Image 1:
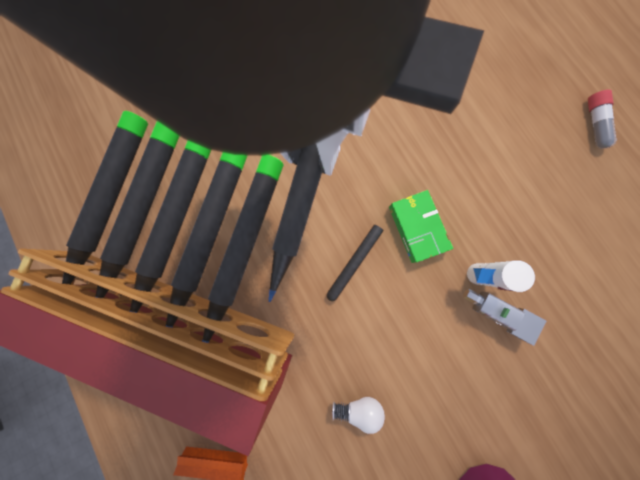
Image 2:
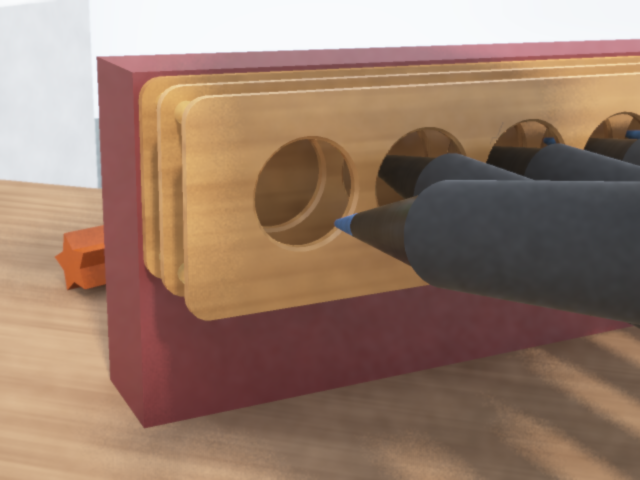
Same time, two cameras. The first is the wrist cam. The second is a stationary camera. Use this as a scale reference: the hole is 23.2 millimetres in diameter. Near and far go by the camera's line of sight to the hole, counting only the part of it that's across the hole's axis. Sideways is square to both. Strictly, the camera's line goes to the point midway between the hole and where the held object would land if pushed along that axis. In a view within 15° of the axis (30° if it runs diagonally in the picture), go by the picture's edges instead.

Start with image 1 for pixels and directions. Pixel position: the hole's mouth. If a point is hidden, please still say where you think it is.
x=253, y=329
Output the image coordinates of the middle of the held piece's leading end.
x=269, y=301
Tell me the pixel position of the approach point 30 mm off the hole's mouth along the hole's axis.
x=268, y=286
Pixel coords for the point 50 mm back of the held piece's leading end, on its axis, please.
x=290, y=232
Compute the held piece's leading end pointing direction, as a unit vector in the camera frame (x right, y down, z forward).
[-0.30, 0.94, 0.15]
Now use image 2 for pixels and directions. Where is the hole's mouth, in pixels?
x=307, y=194
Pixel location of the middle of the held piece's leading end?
x=338, y=223
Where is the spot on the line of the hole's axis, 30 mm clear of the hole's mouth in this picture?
x=381, y=234
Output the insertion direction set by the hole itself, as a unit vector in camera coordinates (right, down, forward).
[-0.46, -0.28, 0.84]
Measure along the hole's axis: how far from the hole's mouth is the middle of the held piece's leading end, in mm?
20.9 mm
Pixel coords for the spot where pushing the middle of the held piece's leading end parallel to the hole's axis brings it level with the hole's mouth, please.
x=289, y=196
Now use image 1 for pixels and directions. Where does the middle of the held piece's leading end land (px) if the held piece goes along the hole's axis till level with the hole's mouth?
x=258, y=331
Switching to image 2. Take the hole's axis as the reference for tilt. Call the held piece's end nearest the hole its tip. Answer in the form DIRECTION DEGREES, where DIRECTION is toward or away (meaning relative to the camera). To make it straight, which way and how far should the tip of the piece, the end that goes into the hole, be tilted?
toward 6
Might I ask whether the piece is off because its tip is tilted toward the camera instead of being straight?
No
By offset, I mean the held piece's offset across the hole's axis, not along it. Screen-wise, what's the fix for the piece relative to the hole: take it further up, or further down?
Take it further up on the screen.
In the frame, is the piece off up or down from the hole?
down
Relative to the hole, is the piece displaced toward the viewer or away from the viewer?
Toward the viewer
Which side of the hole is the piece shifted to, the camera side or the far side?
The camera side, 3.4 mm.
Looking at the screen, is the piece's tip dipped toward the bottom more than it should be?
Yes
